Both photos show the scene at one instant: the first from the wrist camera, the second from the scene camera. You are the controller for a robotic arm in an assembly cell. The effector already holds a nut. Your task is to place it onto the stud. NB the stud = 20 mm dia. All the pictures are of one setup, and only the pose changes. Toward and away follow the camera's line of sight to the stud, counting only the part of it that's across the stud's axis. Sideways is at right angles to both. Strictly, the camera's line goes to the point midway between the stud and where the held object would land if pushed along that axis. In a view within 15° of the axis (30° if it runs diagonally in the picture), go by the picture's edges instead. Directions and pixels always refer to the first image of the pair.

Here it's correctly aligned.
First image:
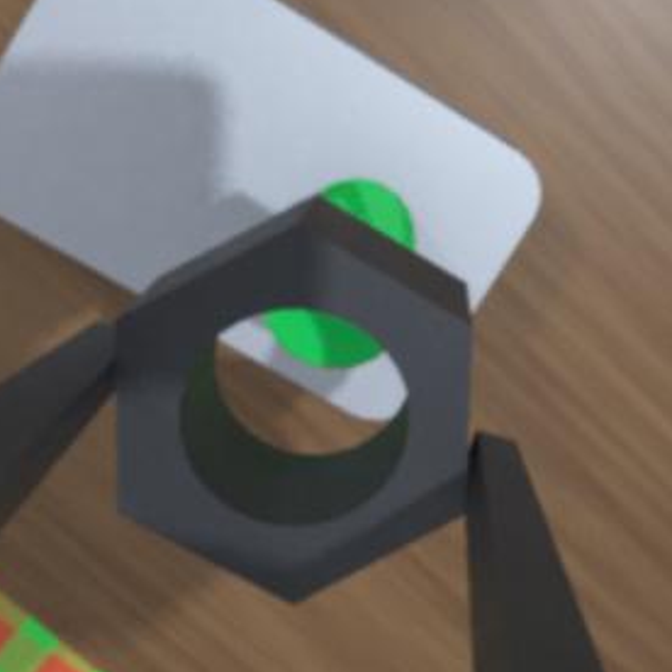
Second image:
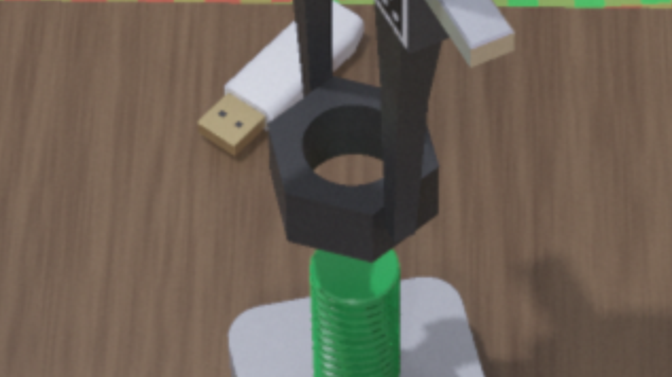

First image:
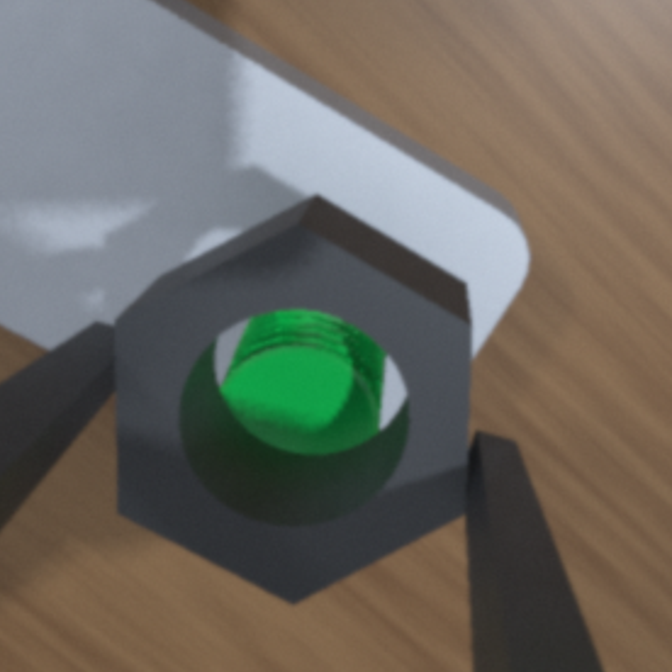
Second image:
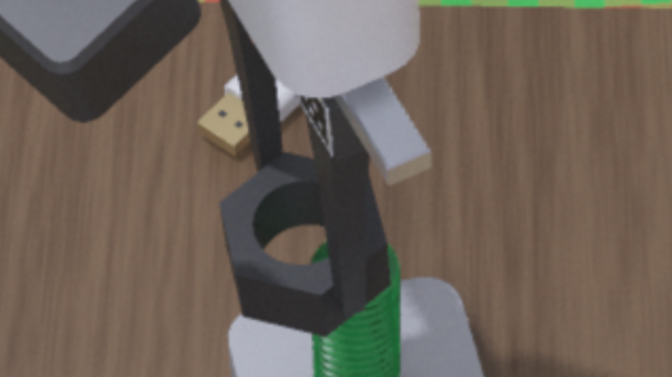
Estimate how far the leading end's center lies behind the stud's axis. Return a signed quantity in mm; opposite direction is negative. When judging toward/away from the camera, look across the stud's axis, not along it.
-11.2
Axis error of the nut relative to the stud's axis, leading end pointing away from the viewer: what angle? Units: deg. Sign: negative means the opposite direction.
3.6
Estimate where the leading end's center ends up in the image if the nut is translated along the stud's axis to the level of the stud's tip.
[321, 338]

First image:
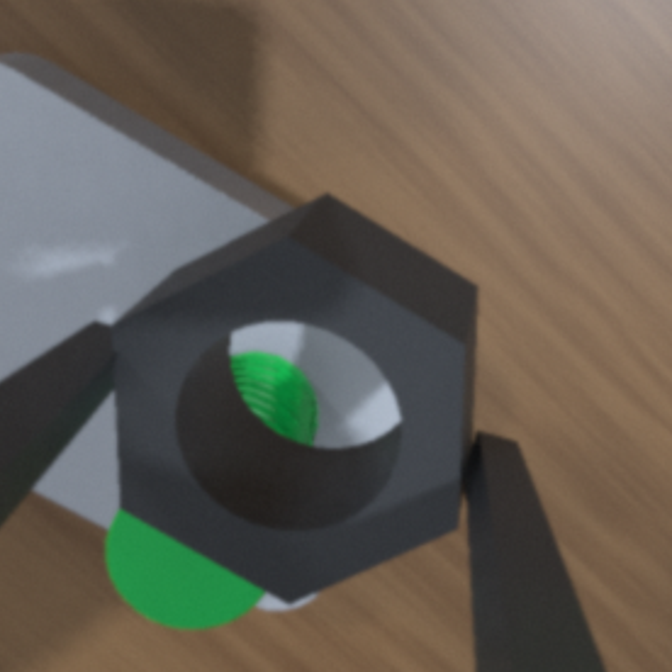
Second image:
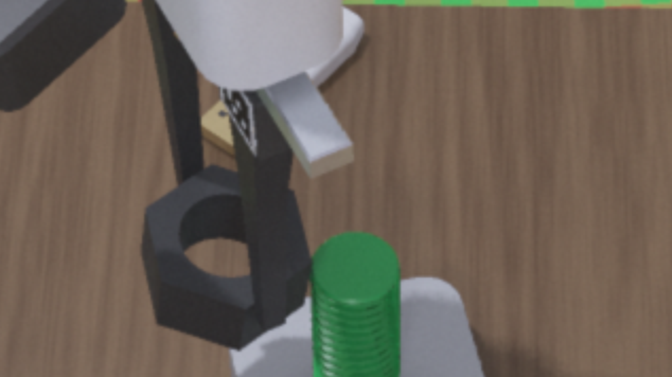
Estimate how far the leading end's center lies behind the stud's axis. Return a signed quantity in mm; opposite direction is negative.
-28.2
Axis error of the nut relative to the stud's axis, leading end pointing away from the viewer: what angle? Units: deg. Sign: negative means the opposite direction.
-5.6
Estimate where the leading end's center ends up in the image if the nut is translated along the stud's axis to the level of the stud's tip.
[330, 349]

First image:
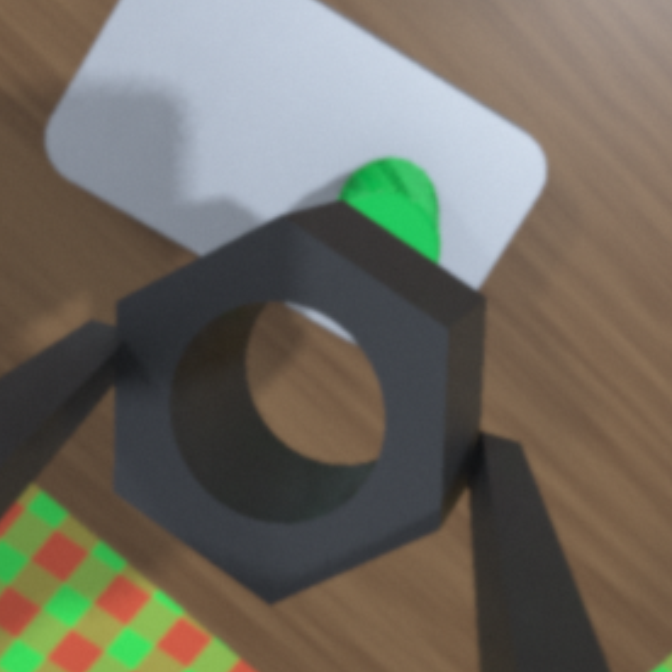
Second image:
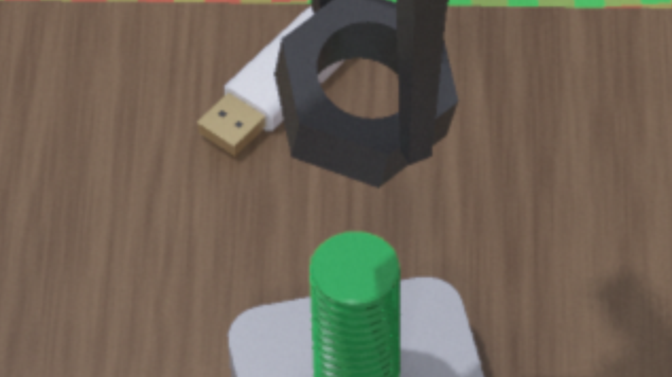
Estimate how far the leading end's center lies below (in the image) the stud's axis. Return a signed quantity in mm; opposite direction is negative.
0.5
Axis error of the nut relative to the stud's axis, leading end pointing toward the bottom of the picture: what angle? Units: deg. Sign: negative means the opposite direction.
4.7
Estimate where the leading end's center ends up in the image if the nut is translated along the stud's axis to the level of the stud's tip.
[368, 255]

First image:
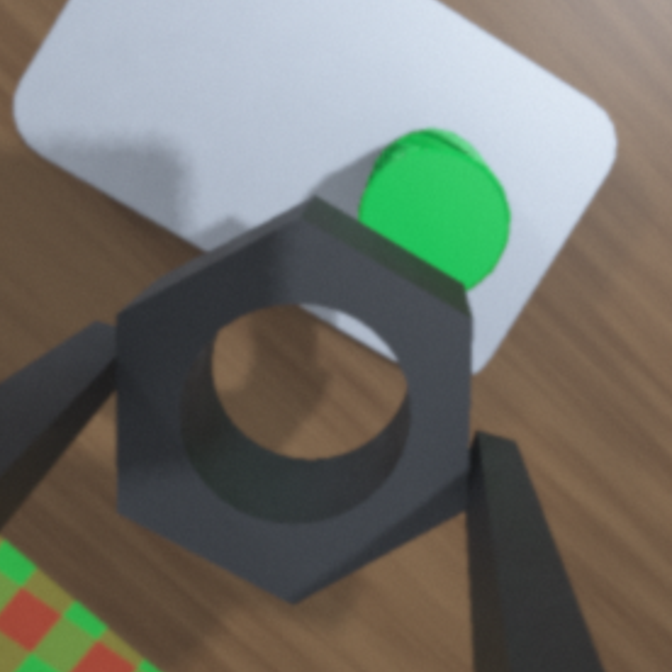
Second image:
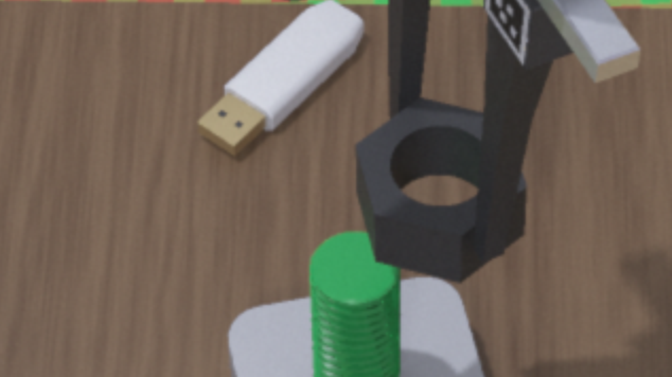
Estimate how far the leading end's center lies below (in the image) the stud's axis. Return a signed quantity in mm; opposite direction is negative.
12.1
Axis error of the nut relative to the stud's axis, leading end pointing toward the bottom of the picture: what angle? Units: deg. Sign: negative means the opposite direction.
-0.1
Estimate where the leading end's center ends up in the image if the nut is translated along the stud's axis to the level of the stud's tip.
[327, 321]

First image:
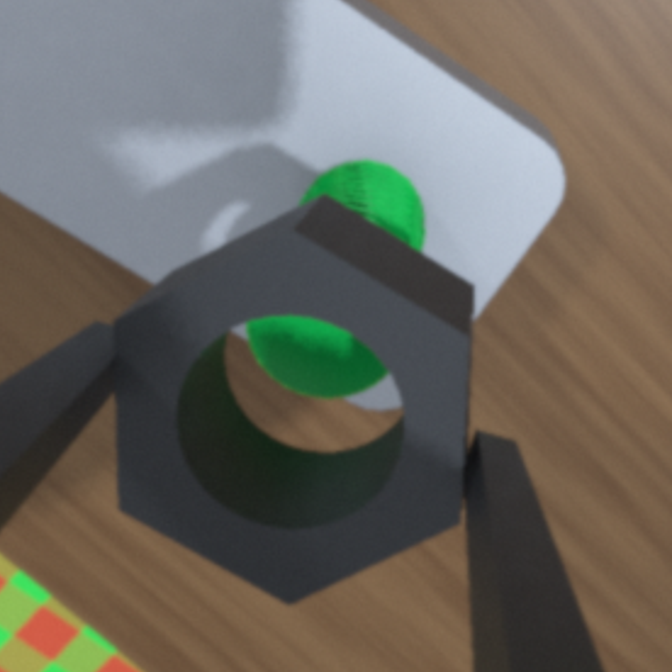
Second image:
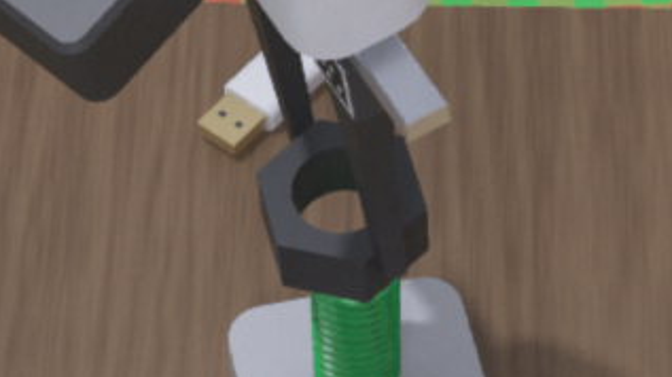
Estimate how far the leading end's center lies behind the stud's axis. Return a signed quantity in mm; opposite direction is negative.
-1.8
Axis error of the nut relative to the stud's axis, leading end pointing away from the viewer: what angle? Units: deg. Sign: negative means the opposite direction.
3.9
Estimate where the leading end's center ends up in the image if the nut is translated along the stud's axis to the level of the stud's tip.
[337, 316]
